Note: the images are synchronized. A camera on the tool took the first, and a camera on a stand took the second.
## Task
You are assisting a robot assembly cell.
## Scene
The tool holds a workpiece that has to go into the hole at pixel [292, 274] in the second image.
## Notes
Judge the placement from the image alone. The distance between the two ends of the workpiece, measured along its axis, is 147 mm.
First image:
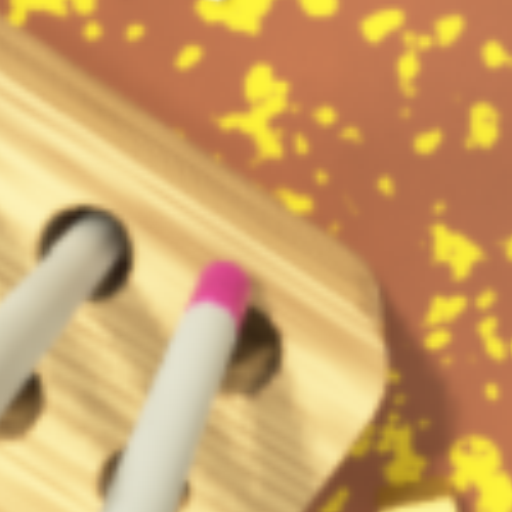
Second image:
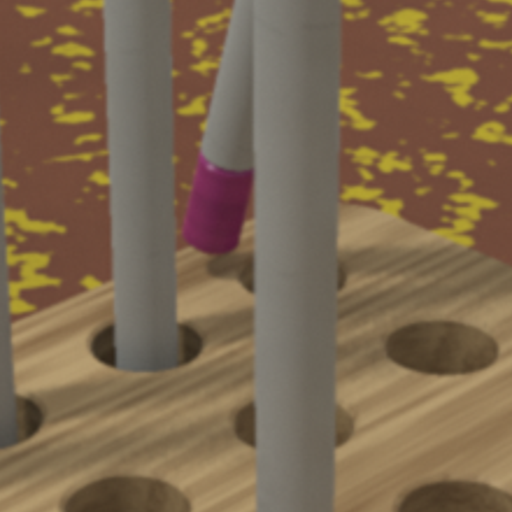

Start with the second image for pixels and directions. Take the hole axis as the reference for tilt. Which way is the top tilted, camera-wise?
Toward the camera.
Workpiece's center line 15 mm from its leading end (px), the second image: (231, 151)
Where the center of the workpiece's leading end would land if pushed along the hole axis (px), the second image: (209, 268)
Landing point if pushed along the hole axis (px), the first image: (227, 277)
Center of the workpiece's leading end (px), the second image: (209, 241)
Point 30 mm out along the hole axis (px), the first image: (219, 409)
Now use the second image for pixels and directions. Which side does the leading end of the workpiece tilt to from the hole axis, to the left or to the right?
Left
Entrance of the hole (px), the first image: (234, 352)
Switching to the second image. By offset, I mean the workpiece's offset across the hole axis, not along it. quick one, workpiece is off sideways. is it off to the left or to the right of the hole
to the left
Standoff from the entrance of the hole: 4.2 mm
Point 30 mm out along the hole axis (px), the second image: (293, 70)
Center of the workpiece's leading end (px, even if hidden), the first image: (225, 283)
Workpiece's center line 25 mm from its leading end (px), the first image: (194, 364)
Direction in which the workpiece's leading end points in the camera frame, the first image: [0.18, -0.56, 0.81]
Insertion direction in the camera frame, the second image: [0.04, 0.91, 0.42]
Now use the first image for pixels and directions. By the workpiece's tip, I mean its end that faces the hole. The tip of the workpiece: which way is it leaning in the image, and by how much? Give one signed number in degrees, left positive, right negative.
-5°
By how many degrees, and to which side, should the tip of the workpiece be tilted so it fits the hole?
5° to the left
